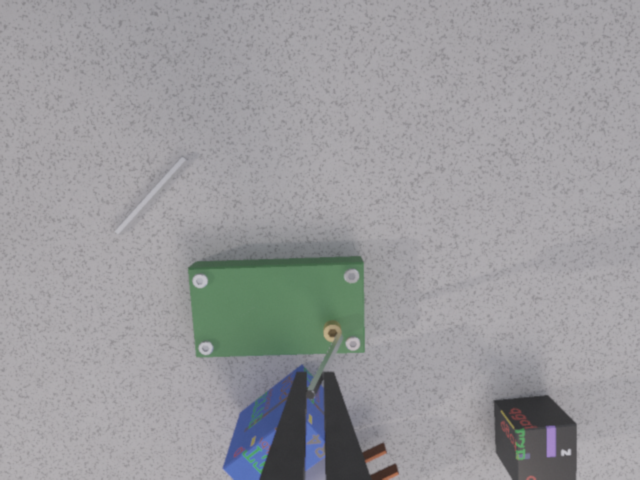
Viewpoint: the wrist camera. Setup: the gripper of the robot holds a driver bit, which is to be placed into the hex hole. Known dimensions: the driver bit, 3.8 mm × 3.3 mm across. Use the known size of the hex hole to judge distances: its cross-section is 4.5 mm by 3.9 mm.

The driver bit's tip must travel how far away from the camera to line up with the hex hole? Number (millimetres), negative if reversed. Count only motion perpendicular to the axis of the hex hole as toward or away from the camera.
-1.8
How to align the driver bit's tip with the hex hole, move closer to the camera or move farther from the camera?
closer
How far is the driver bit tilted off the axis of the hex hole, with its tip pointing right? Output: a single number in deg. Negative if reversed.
+15
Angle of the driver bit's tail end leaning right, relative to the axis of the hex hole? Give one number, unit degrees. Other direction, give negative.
-15
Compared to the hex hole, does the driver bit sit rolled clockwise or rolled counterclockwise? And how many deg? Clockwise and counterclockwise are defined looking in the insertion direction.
Hard to tell from this view: probably between 23° clockwise and 5° counterclockwise. I'd look again from closer, or from another side.
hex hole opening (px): (332, 333)
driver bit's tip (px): (339, 337)
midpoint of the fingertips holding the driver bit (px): (315, 380)
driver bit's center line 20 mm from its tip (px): (328, 358)
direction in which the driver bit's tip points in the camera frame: [0.26, -0.19, 0.95]
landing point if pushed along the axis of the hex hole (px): (339, 336)
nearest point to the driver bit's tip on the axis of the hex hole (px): (332, 333)
